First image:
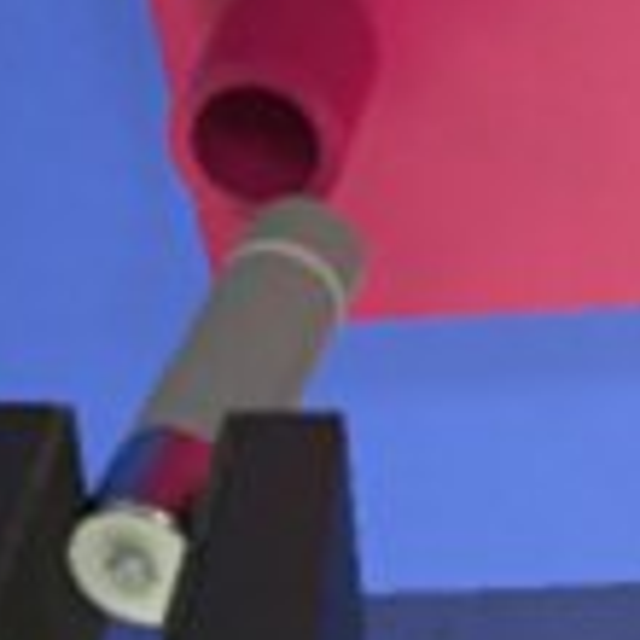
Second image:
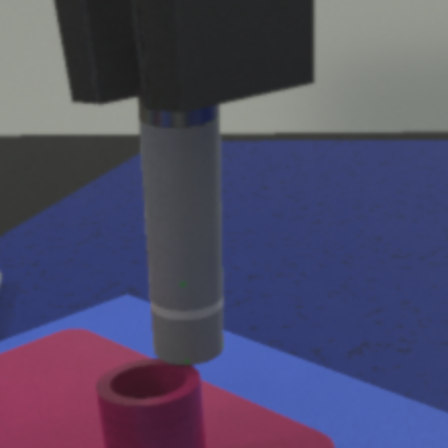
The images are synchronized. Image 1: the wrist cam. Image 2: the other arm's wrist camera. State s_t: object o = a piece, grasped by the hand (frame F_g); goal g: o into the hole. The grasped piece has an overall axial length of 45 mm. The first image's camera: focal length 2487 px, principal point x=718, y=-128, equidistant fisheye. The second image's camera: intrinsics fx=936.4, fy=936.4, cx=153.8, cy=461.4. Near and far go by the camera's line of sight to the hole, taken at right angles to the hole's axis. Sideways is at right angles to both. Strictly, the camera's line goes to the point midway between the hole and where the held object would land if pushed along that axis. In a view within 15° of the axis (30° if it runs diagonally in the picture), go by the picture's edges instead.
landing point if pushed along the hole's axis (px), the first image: x=308, y=247
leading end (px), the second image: x=188, y=350
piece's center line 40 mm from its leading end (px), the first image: x=153, y=534
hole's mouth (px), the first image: x=254, y=145

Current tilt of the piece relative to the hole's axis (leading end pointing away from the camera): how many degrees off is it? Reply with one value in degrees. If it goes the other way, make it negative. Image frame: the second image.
4

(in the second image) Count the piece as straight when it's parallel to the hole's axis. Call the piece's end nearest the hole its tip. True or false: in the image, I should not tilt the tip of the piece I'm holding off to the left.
True
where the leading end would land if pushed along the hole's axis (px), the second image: x=188, y=353
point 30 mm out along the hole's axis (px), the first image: x=165, y=341
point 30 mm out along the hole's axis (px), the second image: x=124, y=167
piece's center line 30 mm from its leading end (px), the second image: x=180, y=147
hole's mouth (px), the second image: x=148, y=381

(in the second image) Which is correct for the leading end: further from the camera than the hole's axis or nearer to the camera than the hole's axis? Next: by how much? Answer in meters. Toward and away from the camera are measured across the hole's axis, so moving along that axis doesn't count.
further, 0.0081 m

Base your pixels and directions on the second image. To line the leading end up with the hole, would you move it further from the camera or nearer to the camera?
nearer
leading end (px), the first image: x=307, y=251

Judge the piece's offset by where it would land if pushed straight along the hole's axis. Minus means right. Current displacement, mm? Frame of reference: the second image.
-6.3 mm

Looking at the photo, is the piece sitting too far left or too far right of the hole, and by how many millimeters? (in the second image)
Too far right, 6.3 mm
